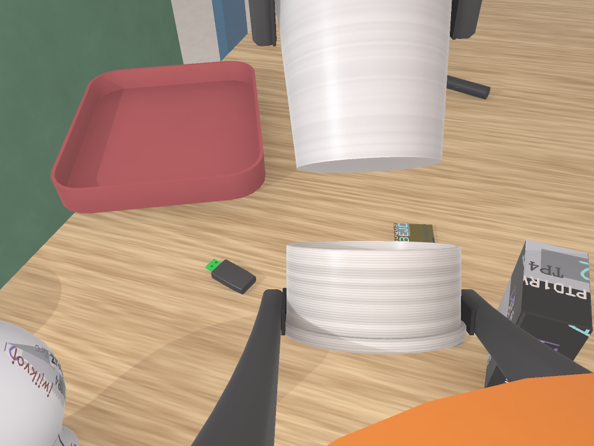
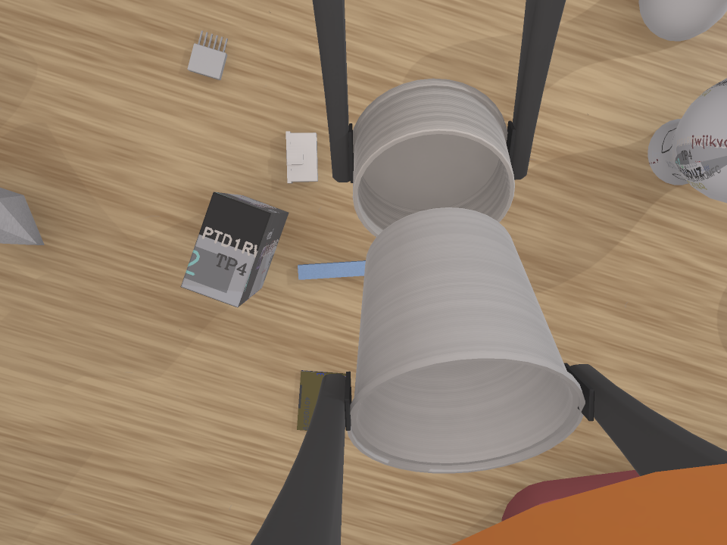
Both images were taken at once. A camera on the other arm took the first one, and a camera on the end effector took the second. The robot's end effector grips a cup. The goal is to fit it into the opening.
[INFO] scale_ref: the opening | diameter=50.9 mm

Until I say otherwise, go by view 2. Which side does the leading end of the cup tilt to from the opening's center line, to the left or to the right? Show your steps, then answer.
Leading end at (439, 262)
50 mm back along its center line: (461, 405)
If it were straight, that would be at (454, 405)
The difference has a component of 7.2 px to the right
At about 3.92 px/mm, that's 7.2 / 3.92 = 1.8 mm
Its rear end leans asin(1.8 / 50) = 2° that way, so its leading end points to the left
Final answer: left
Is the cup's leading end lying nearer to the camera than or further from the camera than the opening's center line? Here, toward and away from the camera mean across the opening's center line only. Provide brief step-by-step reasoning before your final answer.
View 2: leading end at (439, 262), opening at (433, 197)
View 1: leading end at (367, 166), opening at (371, 244)
Let g be the gap along the axis, d the offset away from view 2's camera, and s the offset to the right in view 2
s ≈ -0.2 mm
In view 2 it looks 20.5 mm out along the axis: 0.66 g + 0.75 d = 20.5
In view 1 it looks 25.6 mm out along the axis: 1.0 g + 0.05 d - 0.02 s = 25.6
Solving: g = 25.3 mm, d = 5.0 mm
Final answer: further
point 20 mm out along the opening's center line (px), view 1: (371, 181)
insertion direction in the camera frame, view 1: [0.00, 1.00, 0.01]
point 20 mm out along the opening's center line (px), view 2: (437, 239)
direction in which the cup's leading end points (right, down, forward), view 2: [-0.03, -0.74, 0.67]
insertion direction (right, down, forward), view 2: [0.01, -0.75, 0.66]
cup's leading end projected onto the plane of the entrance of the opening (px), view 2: (433, 208)
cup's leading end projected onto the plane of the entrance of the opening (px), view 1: (367, 243)
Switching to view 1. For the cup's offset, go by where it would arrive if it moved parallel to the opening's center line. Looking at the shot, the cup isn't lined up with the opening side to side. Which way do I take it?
Right
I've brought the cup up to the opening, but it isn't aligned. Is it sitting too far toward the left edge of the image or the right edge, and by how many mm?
The left edge, 1.2 mm
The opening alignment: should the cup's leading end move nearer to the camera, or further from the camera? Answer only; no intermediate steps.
nearer
